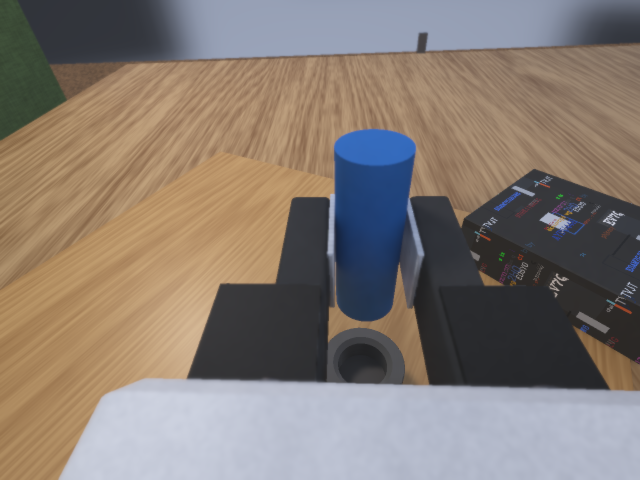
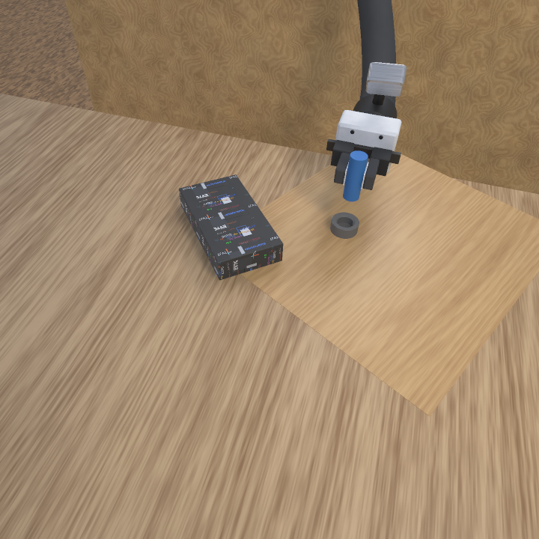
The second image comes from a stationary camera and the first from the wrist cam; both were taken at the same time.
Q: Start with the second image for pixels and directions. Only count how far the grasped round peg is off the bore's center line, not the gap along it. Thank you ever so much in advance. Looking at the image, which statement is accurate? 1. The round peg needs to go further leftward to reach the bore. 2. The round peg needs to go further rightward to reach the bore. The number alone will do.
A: 1

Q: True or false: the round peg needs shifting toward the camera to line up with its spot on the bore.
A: False
